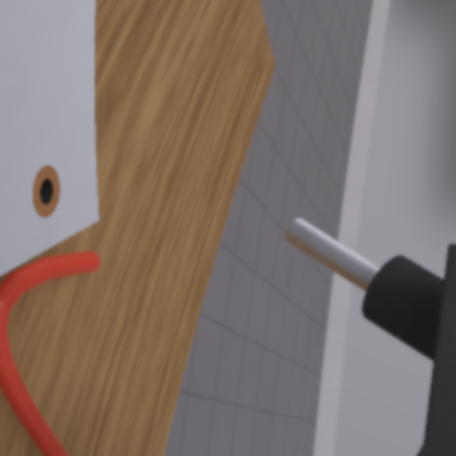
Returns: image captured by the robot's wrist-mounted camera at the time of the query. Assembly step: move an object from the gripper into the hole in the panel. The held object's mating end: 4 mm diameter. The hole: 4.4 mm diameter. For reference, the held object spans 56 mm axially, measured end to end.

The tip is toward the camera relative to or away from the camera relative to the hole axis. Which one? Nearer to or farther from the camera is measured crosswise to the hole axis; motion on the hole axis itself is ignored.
Toward
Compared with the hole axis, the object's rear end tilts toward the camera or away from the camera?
Toward
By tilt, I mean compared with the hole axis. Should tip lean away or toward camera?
toward
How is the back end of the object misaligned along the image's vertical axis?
Tilted down
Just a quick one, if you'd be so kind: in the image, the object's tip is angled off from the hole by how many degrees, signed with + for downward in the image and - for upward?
-23°
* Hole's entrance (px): (46, 191)
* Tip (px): (291, 228)
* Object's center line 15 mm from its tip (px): (368, 277)
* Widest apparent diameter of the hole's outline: 26 px
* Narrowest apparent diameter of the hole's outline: 14 px
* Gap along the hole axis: 44.8 mm
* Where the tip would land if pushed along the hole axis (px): (38, 201)
